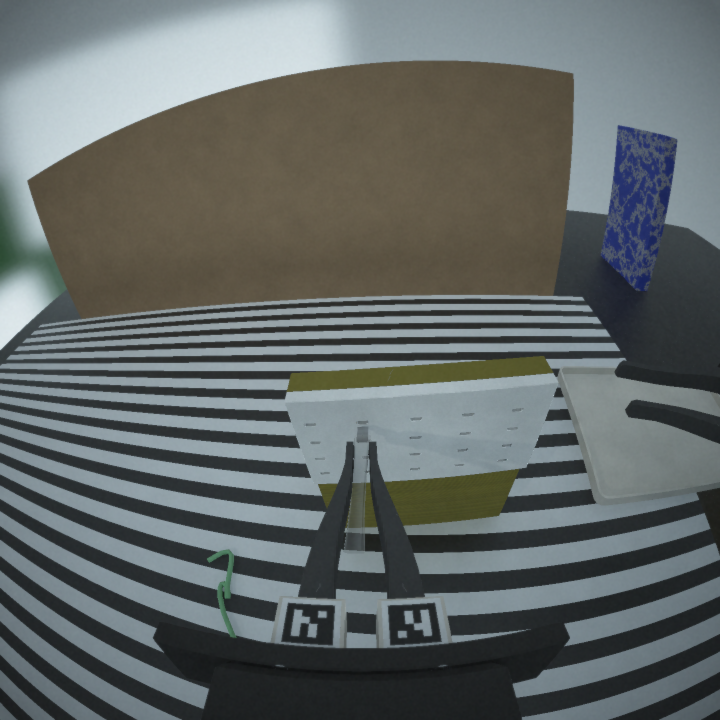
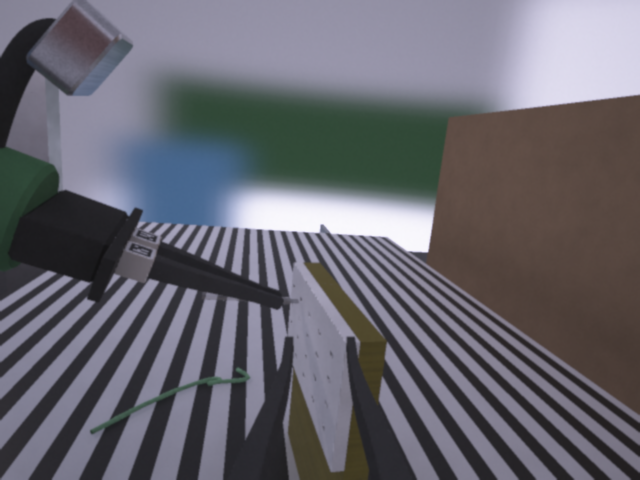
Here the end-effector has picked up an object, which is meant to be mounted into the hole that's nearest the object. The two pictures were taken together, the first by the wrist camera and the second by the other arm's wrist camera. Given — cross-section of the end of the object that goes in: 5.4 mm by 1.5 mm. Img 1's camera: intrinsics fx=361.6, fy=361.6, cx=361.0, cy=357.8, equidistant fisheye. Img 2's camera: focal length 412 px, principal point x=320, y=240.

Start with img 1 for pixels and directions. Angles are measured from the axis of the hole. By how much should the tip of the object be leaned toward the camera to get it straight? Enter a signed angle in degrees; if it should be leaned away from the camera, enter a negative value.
3°
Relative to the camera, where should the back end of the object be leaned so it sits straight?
Away from the camera
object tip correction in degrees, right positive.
-3
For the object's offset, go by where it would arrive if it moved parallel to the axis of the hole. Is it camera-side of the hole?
No.
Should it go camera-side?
Yes.
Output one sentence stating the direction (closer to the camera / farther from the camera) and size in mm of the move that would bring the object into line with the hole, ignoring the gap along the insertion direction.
Move it 1.4 mm closer to the camera.
